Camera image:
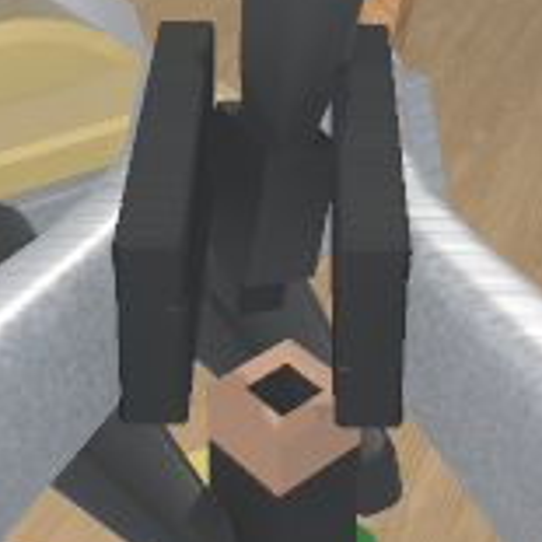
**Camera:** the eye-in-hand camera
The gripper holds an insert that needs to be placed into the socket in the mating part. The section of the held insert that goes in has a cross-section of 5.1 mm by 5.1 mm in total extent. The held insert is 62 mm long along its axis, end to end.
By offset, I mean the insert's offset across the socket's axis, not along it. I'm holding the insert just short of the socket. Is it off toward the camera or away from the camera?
It's off away from the camera.
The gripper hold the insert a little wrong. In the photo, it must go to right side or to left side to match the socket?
Right side
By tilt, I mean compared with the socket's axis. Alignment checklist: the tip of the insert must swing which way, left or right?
right
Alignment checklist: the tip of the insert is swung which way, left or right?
left
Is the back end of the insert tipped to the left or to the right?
right
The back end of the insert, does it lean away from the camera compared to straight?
Yes
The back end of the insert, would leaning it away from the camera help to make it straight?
No
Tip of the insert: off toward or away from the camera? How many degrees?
Toward, 7°
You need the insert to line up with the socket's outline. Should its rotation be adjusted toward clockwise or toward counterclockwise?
It should be adjusted toward counterclockwise.
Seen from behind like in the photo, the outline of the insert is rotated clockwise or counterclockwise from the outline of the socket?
clockwise
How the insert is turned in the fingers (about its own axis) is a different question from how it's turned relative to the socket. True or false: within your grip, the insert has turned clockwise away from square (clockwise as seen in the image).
False
